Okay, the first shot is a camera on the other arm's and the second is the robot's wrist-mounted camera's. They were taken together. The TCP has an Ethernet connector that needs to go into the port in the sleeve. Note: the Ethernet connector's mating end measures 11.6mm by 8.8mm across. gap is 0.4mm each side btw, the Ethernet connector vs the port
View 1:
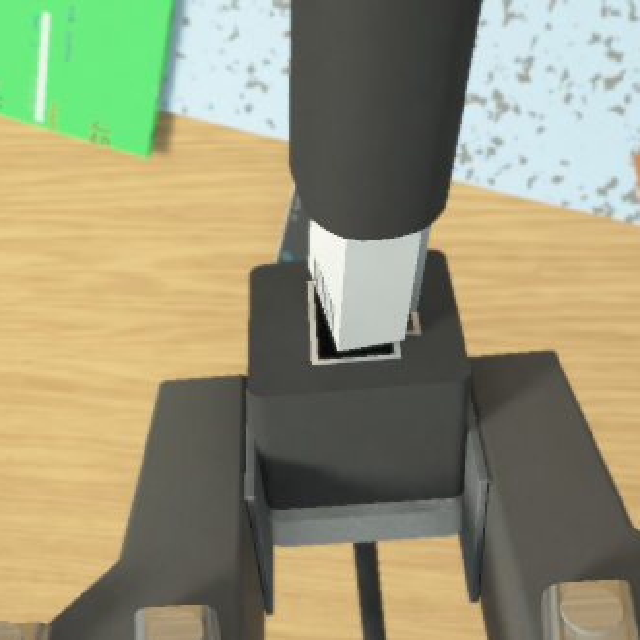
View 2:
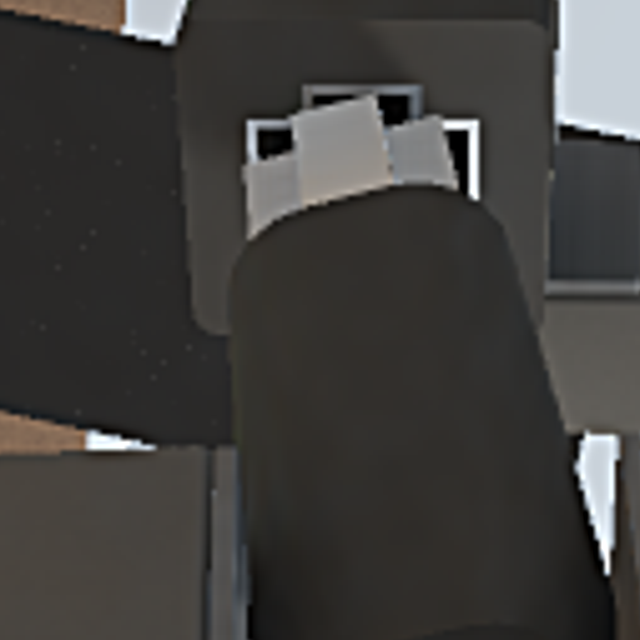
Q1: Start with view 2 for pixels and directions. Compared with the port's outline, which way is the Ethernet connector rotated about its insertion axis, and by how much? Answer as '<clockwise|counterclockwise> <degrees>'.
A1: counterclockwise 12

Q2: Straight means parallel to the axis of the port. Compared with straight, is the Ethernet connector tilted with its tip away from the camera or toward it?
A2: It's tilted with its tip away from the camera.

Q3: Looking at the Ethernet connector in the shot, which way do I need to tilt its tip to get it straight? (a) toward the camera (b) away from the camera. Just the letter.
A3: a

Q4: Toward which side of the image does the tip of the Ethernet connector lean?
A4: Left

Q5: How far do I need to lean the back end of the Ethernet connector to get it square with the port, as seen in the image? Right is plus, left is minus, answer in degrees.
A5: -8°

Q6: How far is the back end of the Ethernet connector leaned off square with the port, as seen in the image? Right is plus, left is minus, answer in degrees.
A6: 8°
